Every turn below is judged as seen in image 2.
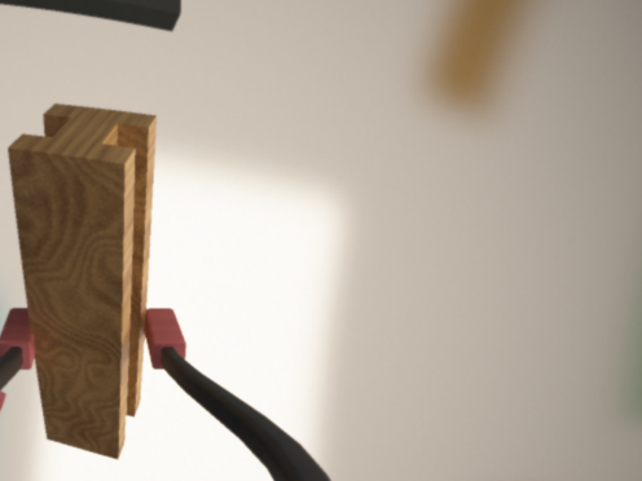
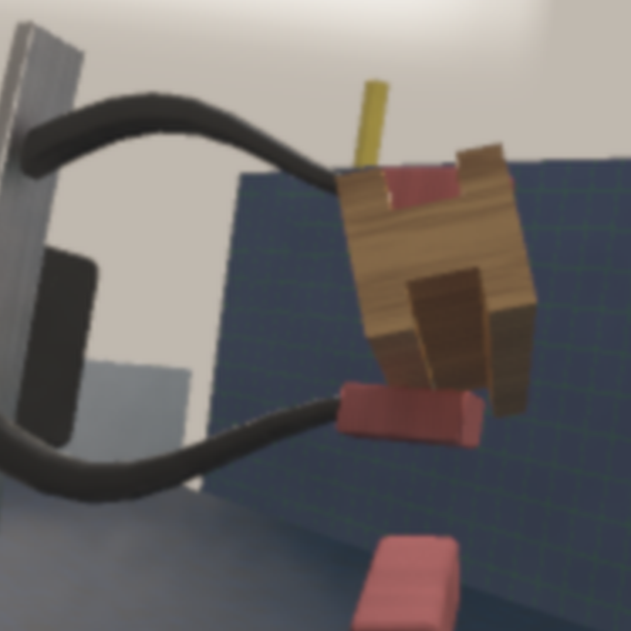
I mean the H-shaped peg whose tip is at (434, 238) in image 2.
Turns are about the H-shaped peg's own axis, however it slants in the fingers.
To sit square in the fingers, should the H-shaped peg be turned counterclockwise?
no
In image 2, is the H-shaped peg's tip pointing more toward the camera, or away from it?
toward
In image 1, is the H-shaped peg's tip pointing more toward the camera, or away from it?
away
